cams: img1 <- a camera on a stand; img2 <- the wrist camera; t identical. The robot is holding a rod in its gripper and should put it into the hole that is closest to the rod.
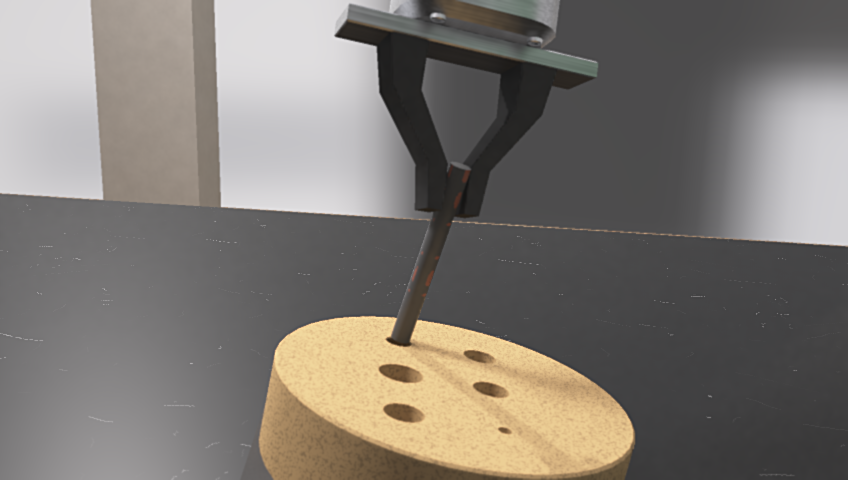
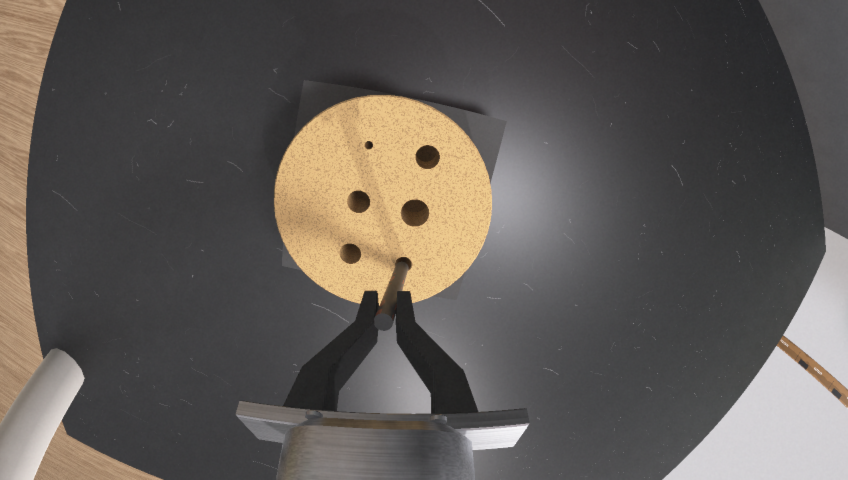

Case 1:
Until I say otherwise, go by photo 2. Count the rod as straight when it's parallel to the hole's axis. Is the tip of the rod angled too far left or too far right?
Too far right
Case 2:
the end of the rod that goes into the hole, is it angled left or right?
right
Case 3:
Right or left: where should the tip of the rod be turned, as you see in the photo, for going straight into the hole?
left
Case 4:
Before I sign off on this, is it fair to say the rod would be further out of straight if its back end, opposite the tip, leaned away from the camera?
No
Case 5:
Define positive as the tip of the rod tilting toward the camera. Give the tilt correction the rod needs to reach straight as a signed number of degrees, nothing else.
8
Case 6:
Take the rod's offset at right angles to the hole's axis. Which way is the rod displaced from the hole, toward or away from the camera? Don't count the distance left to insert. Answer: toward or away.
away
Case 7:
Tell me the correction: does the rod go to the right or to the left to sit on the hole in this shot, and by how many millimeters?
To the right, 0.8 millimeters
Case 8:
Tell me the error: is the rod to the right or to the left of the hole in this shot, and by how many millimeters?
To the left, 0.8 millimeters
